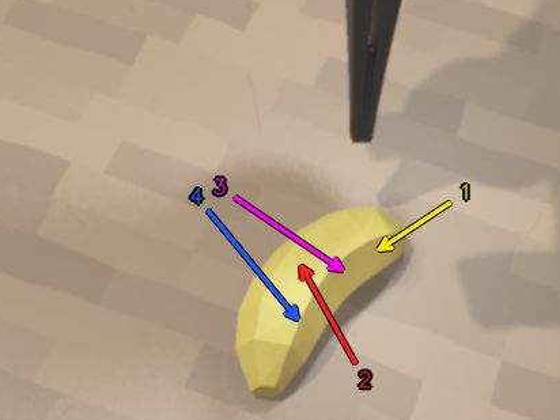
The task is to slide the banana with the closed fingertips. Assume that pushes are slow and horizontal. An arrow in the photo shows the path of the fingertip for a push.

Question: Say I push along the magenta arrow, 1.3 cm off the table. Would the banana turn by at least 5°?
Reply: Yes.
